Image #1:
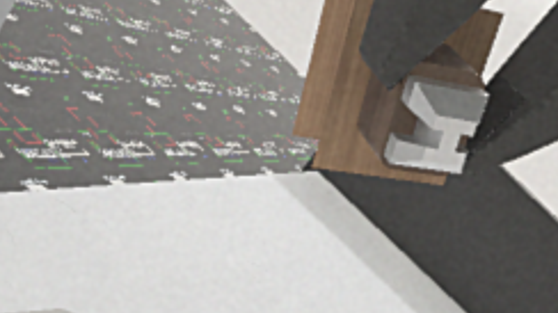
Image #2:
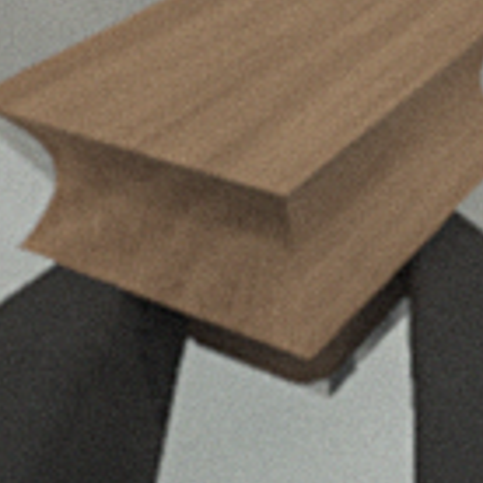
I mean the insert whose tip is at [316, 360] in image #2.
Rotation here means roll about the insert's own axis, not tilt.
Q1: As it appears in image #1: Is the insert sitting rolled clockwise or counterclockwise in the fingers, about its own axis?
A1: counterclockwise

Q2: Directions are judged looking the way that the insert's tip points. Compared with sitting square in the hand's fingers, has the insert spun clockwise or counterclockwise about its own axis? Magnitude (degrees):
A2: clockwise, 31°

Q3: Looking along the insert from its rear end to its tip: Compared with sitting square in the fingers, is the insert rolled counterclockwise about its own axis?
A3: no

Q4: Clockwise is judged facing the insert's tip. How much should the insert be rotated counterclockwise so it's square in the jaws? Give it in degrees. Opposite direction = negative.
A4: -31
